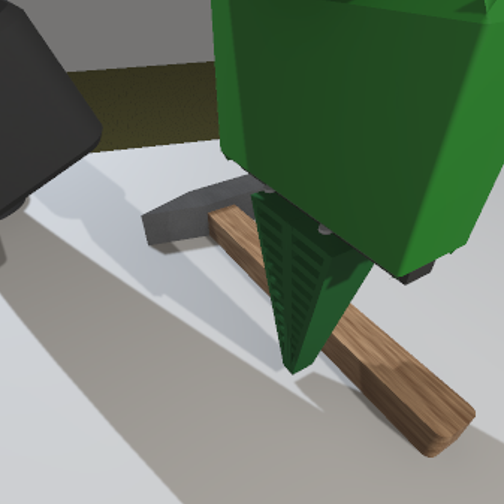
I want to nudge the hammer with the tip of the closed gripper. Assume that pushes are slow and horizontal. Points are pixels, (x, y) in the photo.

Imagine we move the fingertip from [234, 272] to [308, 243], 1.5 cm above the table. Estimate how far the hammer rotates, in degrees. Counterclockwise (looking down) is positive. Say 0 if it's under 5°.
35
